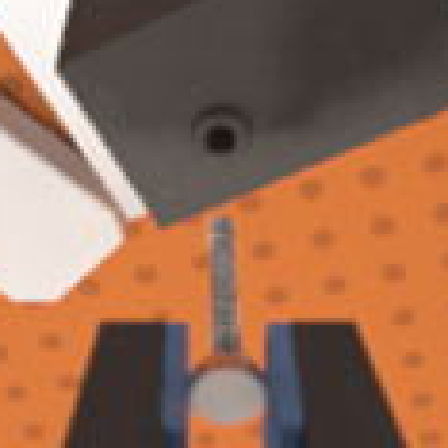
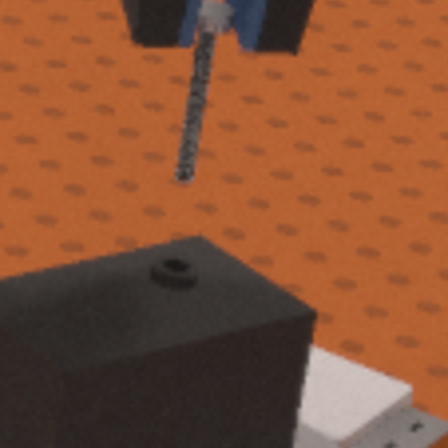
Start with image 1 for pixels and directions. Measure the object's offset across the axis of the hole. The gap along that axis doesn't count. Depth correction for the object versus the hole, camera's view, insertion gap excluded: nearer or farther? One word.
nearer

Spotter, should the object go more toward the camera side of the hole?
Yes
